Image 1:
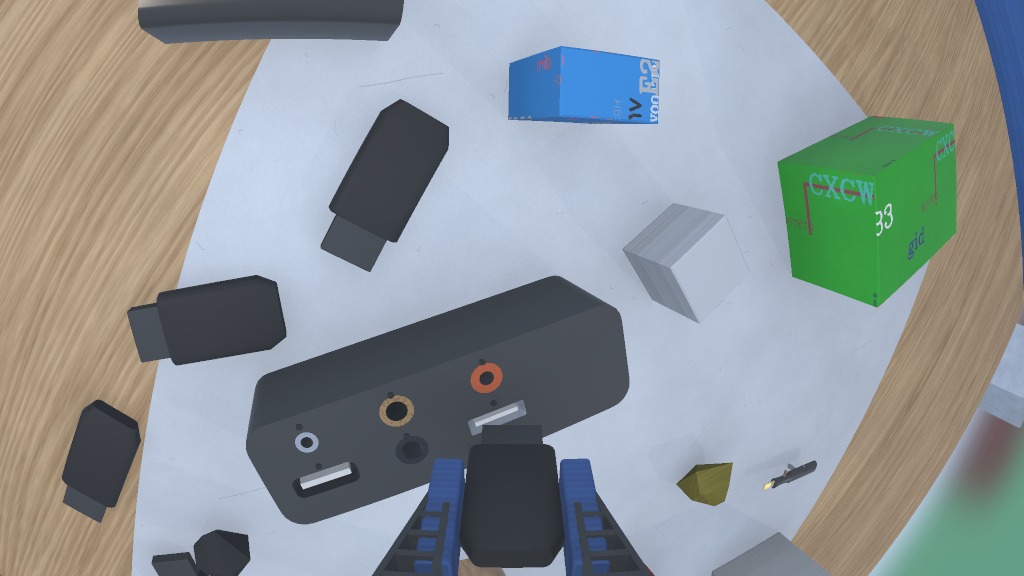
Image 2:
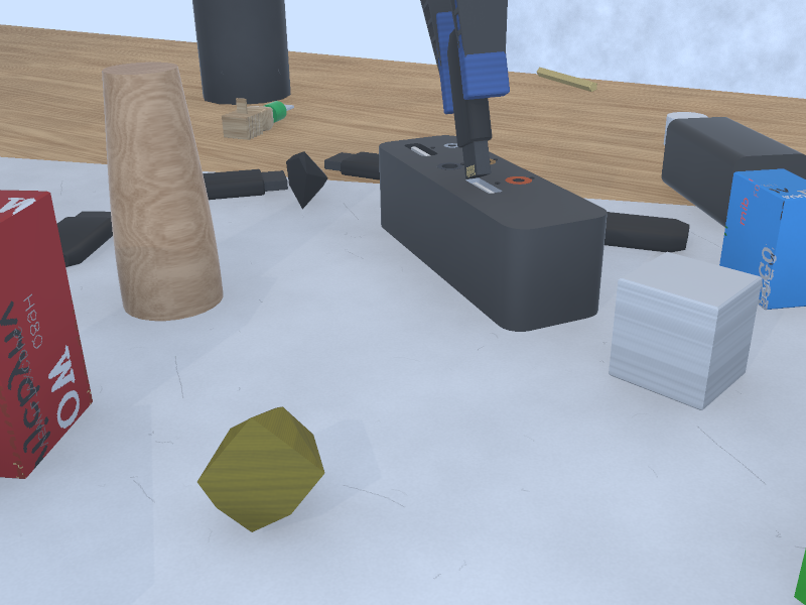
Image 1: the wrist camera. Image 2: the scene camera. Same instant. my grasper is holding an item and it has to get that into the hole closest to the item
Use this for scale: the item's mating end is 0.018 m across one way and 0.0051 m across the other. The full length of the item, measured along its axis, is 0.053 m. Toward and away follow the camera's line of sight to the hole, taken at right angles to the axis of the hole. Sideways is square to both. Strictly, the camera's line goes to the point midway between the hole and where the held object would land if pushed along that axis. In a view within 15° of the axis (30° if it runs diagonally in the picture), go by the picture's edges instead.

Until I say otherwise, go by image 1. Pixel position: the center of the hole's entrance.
[497, 417]
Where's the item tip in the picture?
[512, 431]
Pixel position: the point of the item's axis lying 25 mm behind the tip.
[512, 483]
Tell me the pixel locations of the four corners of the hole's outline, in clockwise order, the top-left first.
[467, 421], [523, 399], [526, 414], [472, 435]
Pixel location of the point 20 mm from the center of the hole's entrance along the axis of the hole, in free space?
[521, 451]
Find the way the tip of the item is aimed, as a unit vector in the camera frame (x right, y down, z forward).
[0.00, -0.33, 0.94]
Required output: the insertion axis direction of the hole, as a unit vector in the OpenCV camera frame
[-0.35, -0.27, 0.90]
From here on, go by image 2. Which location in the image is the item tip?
[478, 176]
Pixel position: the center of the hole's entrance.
[483, 185]
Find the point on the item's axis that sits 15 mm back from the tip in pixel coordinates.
[473, 135]
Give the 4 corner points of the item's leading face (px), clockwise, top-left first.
[465, 179], [477, 175], [491, 173], [478, 177]
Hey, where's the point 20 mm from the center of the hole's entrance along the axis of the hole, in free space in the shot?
[485, 131]
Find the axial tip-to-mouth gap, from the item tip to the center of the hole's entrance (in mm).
4.5
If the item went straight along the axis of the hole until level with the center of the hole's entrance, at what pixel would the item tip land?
[477, 188]
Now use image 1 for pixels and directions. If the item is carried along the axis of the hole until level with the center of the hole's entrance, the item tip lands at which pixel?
[506, 424]
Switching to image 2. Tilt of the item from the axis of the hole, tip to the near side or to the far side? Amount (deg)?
20° to the near side
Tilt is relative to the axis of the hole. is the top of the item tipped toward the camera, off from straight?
no
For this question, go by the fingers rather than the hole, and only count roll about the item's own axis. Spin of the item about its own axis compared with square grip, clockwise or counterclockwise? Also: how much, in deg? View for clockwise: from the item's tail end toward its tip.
0°
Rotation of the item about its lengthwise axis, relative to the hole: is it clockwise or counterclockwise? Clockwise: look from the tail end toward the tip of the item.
clockwise
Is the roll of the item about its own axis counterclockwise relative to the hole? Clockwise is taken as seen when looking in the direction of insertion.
no
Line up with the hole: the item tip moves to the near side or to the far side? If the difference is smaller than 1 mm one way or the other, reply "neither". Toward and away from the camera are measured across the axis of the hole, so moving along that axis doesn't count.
far side
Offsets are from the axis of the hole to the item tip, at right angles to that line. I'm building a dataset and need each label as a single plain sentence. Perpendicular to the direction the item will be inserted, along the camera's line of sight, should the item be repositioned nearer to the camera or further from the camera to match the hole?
It should be repositioned further from the camera.
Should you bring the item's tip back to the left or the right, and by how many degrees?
The left, 8°
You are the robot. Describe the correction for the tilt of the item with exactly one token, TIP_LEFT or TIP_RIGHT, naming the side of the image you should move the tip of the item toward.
TIP_LEFT
